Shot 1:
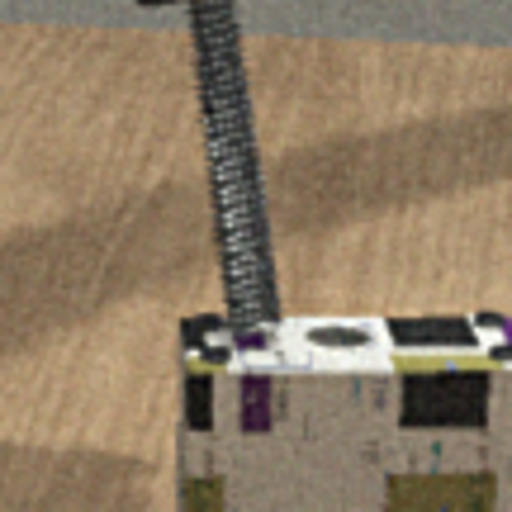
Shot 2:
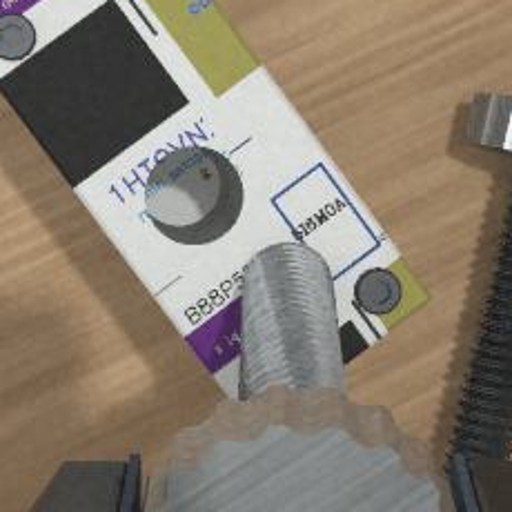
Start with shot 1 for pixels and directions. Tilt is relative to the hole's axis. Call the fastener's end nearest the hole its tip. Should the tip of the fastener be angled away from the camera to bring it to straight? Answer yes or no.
yes
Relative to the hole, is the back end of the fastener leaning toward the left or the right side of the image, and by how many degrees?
Toward the left side, 10 degrees
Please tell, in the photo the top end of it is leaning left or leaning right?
left
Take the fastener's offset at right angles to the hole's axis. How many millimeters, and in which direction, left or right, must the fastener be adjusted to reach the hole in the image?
16 mm, right
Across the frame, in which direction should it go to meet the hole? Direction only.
right
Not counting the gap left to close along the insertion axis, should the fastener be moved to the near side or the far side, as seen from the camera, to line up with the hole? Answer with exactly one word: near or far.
far
